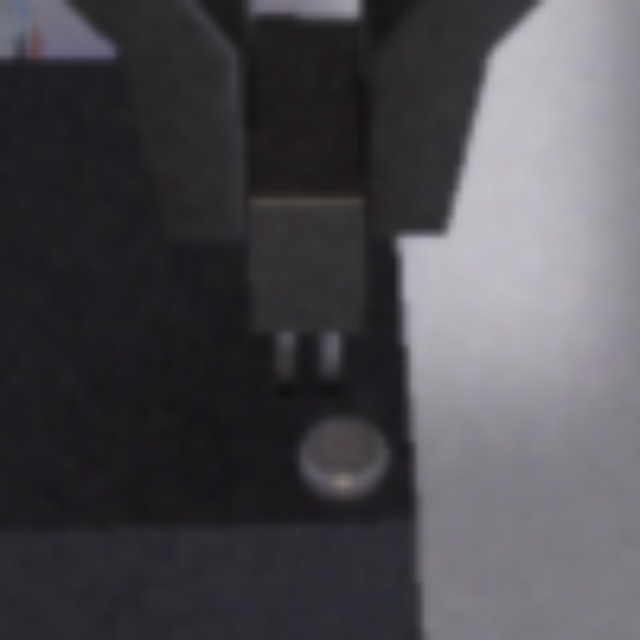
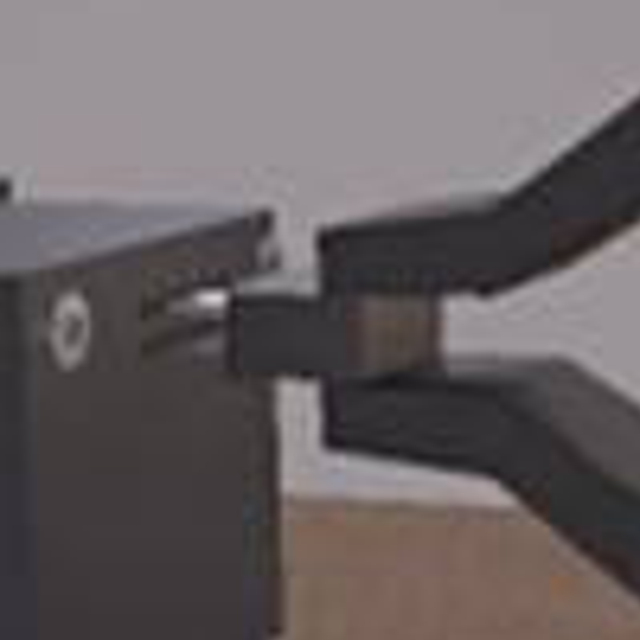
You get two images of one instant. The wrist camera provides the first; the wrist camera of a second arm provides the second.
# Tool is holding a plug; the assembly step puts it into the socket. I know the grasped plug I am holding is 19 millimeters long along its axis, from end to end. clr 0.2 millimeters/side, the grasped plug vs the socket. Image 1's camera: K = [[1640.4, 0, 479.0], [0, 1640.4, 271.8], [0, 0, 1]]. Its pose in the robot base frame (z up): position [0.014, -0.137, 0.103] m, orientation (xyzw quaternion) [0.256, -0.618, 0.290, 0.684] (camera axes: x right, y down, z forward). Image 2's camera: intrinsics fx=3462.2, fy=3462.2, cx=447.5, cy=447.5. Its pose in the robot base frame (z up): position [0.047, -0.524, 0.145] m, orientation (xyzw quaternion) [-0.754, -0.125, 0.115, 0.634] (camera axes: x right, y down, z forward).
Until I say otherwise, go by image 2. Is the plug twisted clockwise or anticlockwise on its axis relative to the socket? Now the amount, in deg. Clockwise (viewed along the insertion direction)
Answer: 0 degrees
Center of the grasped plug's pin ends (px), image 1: [307, 289]
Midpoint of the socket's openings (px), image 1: [308, 306]
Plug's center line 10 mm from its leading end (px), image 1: [306, 197]
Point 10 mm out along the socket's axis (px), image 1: [307, 217]
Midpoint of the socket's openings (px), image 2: [186, 316]
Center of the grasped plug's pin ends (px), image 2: [207, 317]
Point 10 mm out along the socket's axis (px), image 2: [285, 319]
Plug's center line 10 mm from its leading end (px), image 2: [307, 320]
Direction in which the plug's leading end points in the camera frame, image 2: [-0.94, -0.04, 0.33]
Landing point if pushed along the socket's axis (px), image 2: [186, 316]
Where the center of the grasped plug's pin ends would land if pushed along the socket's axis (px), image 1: [307, 307]
